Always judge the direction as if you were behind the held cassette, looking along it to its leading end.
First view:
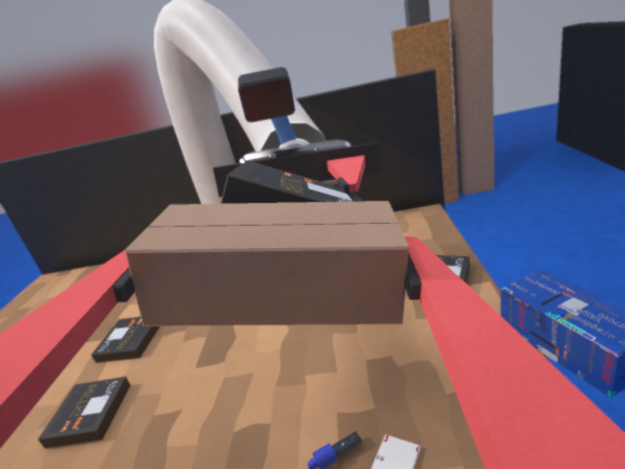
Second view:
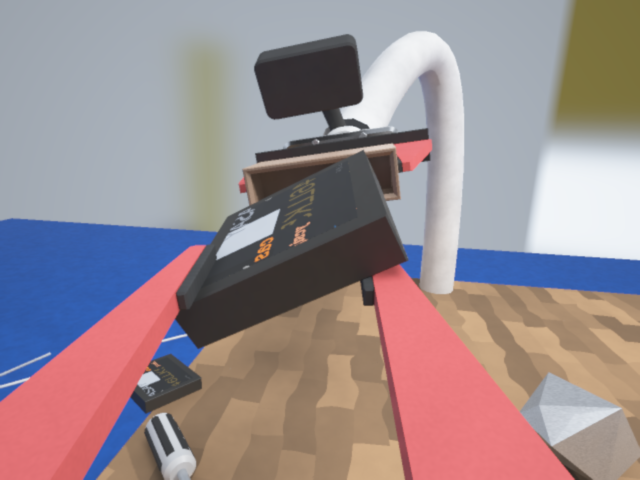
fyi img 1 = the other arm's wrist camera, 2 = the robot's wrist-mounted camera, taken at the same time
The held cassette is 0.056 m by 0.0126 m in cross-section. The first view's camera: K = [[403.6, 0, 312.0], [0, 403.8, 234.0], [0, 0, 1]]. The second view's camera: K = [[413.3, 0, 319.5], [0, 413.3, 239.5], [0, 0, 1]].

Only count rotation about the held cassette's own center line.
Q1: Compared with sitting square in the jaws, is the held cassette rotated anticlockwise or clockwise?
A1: Anticlockwise
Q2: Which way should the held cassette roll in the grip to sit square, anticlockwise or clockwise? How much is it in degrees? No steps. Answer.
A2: Clockwise, 24.7°
